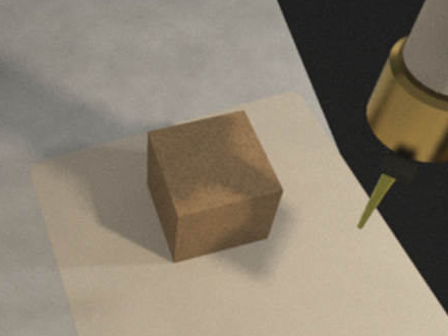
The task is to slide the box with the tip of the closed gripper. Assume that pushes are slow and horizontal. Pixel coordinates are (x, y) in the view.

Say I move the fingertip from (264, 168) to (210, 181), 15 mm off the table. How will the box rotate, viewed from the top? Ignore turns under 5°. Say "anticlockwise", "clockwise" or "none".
anticlockwise

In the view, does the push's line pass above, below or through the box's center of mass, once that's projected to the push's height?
Above it

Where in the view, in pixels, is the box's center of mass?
(209, 186)

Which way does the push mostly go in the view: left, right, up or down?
left
